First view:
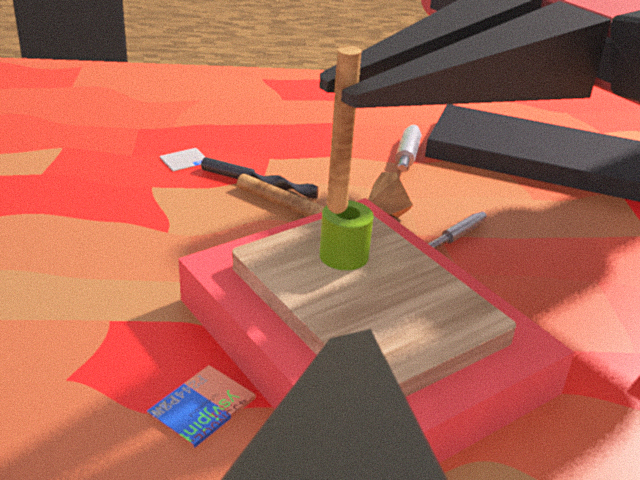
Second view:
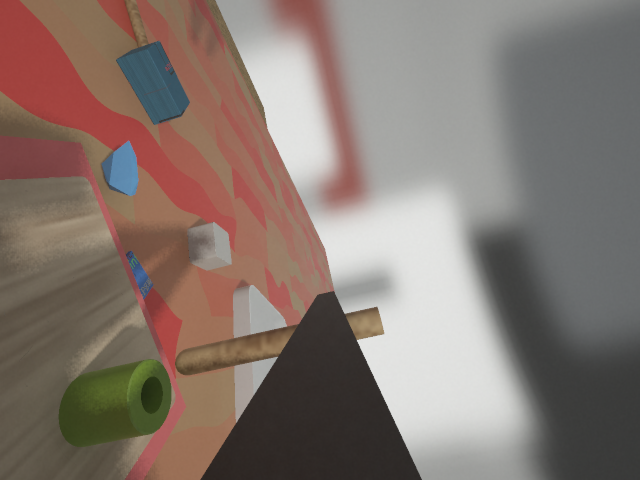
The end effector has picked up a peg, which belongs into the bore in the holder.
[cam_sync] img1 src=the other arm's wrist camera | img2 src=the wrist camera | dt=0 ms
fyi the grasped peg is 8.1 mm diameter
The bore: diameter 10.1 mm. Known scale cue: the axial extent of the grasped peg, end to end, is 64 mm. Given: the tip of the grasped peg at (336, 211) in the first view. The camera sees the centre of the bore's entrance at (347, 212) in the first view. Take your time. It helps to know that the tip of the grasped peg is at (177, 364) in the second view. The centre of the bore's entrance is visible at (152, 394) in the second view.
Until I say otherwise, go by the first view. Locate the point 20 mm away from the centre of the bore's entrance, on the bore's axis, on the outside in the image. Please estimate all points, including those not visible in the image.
(351, 168)
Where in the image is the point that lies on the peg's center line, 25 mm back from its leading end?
(341, 153)
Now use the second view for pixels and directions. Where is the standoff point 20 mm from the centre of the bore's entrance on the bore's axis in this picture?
(216, 381)
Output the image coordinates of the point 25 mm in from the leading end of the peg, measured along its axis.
(252, 347)
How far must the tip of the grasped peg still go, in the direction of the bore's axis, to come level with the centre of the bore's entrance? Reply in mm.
5.1 mm
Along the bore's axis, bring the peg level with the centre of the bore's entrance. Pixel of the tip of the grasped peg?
(162, 367)
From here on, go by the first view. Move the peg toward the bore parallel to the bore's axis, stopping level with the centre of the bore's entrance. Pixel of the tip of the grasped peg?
(335, 222)
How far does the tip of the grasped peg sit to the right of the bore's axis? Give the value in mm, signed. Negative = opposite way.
-4.4
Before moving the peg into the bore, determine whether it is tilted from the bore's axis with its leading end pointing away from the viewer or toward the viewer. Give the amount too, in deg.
0.0°
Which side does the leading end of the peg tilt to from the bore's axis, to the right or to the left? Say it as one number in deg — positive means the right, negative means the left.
0.0
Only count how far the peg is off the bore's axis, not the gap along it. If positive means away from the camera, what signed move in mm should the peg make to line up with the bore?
+7.9 mm
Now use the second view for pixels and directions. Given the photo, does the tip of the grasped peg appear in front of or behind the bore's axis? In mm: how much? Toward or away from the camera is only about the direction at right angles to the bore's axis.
5.6 mm behind
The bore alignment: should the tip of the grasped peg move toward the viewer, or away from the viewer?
toward
